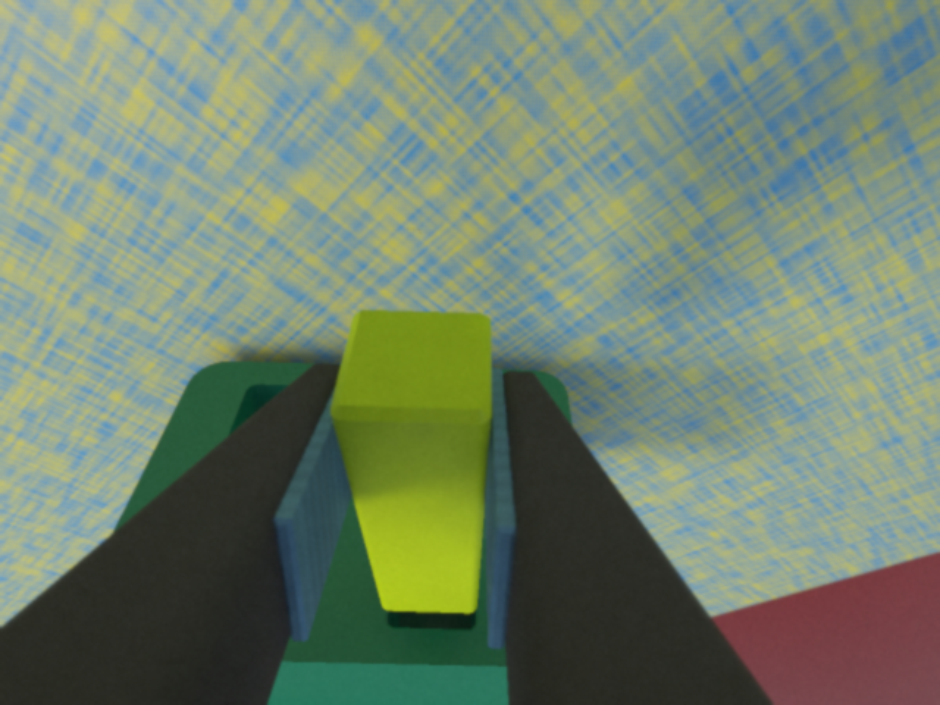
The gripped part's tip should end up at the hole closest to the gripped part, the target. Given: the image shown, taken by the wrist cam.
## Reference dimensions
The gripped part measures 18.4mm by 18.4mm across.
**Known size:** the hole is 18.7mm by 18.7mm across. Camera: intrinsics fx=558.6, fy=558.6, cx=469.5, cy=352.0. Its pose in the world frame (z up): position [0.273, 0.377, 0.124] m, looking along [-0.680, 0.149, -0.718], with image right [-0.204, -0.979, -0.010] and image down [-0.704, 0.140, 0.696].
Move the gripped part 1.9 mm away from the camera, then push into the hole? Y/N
No. Swing the gripped part's tail end 2° away from the camera, pivoting on its tip. Then make that move, and slide it straight in.

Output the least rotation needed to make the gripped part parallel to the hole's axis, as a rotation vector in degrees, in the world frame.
[1, 2, -1]

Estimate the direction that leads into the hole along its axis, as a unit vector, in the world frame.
[-0.97, 0.24, 0.00]

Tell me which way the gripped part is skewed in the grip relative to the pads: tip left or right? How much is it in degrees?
right, 1°

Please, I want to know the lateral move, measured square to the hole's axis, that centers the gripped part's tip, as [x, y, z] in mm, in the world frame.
[0.0, 0.0, -1.9]

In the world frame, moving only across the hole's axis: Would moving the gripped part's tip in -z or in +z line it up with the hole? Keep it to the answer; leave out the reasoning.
-z
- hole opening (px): [433, 583]
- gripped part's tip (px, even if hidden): [432, 566]
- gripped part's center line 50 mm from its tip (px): [421, 418]
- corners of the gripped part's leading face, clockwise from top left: [397, 528], [472, 530], [470, 608], [388, 606]
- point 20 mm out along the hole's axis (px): [432, 539]
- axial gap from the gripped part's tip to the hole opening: 12.3 mm
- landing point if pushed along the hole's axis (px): [433, 591]
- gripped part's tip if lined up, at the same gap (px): [433, 557]
